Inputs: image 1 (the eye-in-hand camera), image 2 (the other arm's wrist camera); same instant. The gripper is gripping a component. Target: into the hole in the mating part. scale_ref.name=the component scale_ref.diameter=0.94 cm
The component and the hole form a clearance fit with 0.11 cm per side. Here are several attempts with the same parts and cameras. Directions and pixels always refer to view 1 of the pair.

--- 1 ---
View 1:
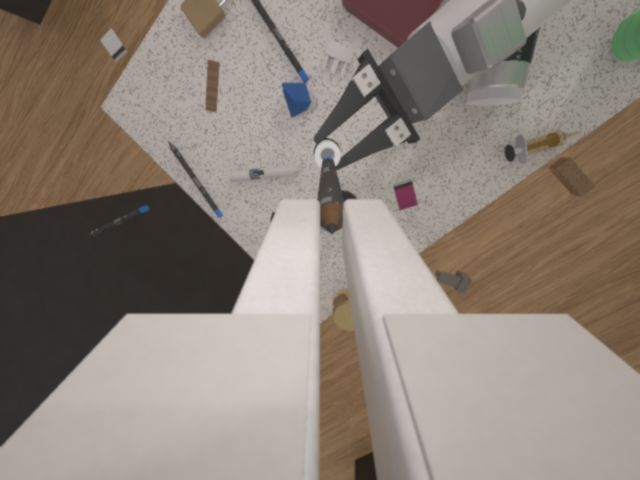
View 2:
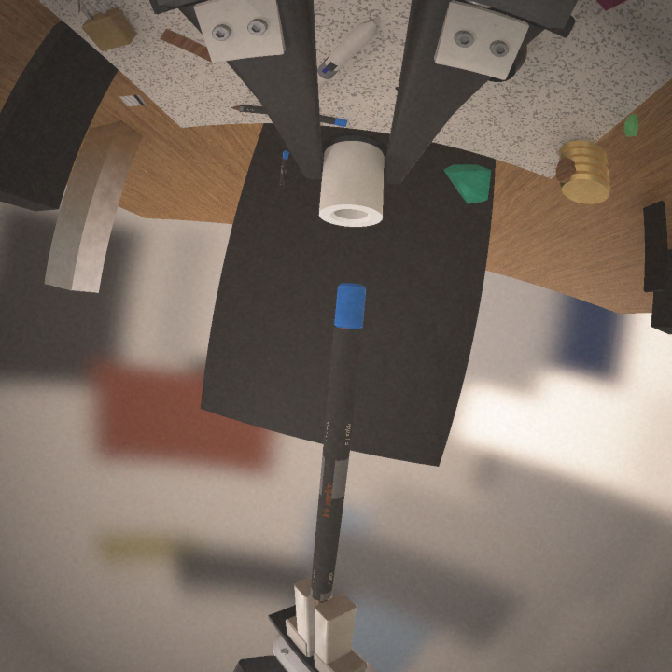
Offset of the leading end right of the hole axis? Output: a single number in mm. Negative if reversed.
-0.2

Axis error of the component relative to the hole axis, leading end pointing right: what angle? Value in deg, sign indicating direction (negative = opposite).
1

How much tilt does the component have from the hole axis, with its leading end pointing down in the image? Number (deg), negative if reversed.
1

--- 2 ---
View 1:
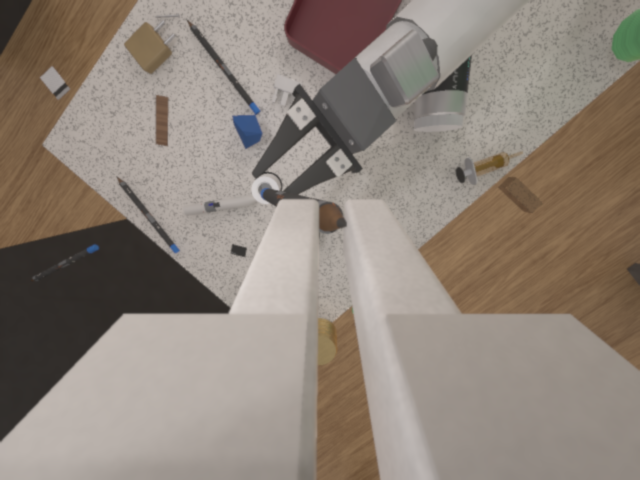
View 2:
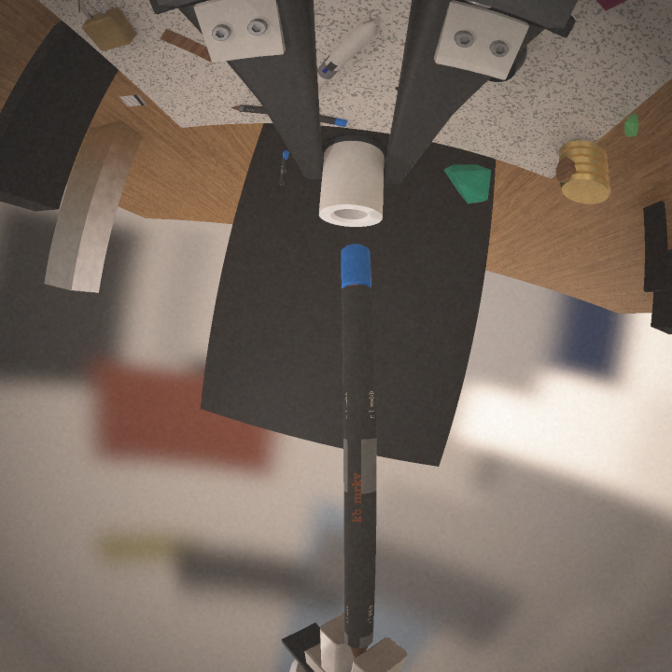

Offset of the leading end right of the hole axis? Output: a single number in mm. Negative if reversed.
2.2

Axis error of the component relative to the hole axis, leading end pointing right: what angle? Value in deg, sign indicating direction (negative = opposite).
-14

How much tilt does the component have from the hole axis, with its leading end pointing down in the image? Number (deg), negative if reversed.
6

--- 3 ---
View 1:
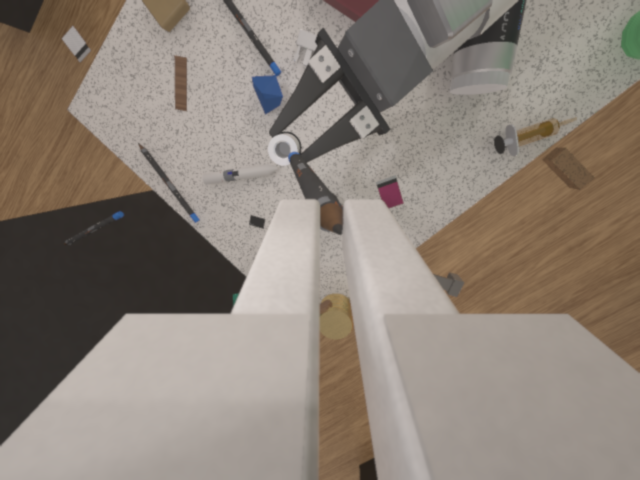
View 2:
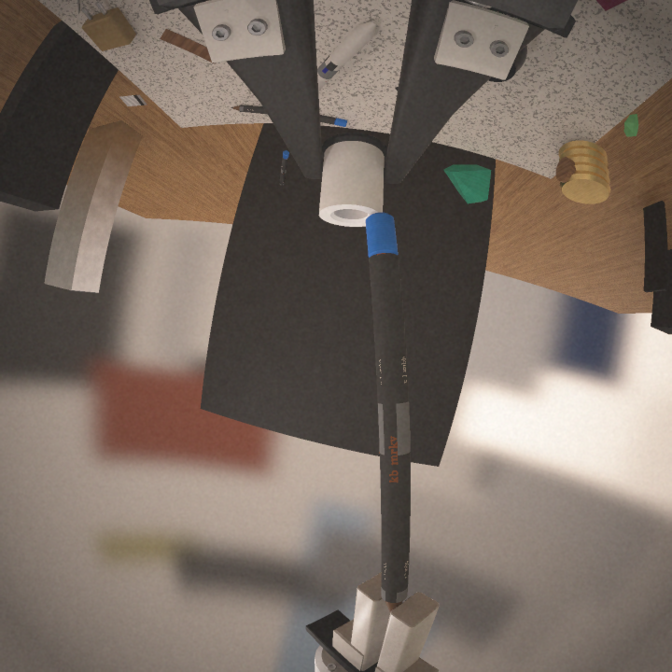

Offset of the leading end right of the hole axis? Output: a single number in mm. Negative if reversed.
8.5

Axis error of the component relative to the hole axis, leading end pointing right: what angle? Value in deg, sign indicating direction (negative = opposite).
-10

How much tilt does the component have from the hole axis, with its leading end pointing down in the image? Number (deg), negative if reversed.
-1

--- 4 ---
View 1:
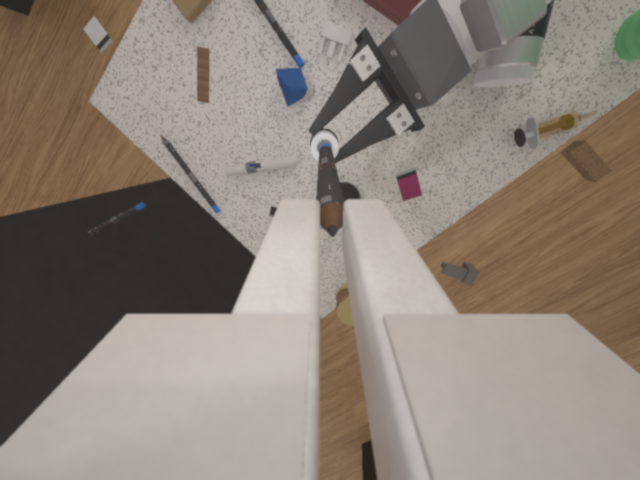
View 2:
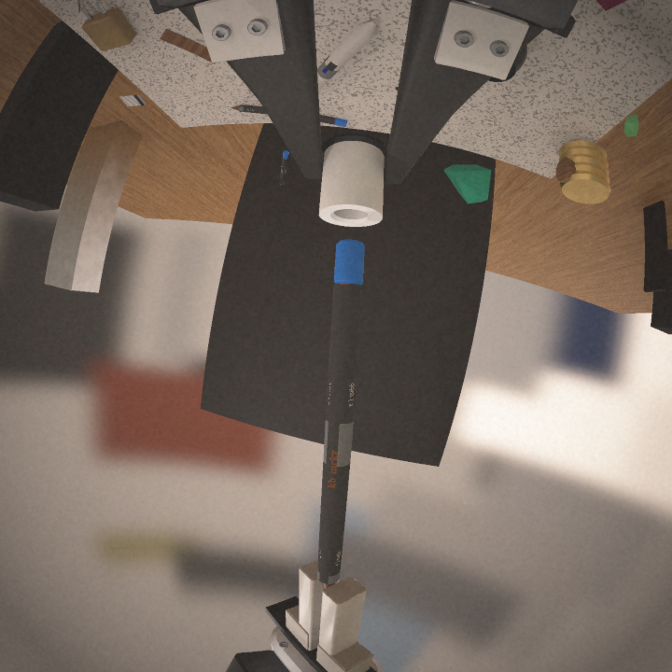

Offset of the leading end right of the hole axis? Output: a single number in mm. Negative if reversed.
0.6

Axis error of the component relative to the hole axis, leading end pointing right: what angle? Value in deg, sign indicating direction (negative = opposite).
0

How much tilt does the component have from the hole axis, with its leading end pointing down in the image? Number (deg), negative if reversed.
0
